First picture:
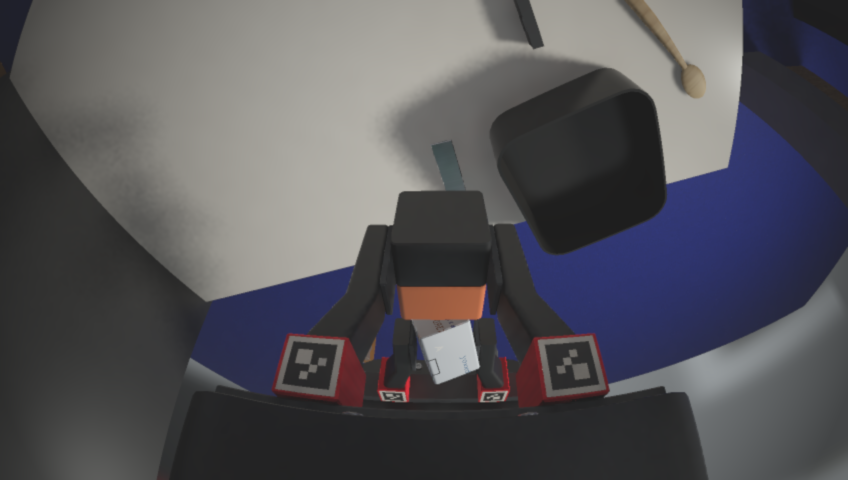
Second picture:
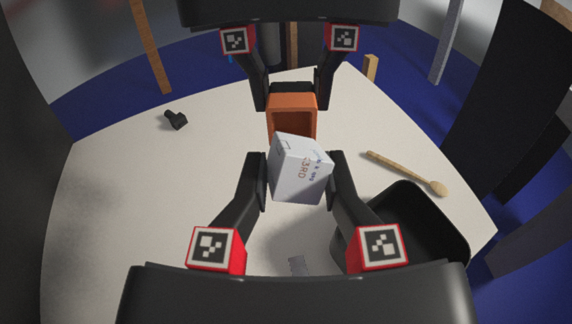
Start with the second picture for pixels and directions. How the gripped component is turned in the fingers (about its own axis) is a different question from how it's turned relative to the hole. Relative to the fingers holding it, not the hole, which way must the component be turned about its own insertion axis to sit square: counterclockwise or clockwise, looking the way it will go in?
Counterclockwise
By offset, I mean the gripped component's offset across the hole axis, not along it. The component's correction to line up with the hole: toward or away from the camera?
Toward
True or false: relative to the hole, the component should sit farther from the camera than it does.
False
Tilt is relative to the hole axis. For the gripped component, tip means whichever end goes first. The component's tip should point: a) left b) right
b
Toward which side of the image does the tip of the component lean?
Left
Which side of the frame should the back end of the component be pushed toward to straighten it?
Left
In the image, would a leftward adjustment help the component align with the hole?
No
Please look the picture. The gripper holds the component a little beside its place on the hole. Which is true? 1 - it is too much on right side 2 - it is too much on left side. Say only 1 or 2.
2
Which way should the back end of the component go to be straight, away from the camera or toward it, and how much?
Away from the camera, 18 degrees.
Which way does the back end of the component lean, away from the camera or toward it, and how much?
Toward the camera, 18 degrees.
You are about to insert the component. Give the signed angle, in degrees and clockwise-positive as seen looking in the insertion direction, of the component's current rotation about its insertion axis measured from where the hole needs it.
+19°
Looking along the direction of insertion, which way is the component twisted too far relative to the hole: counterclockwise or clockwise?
clockwise
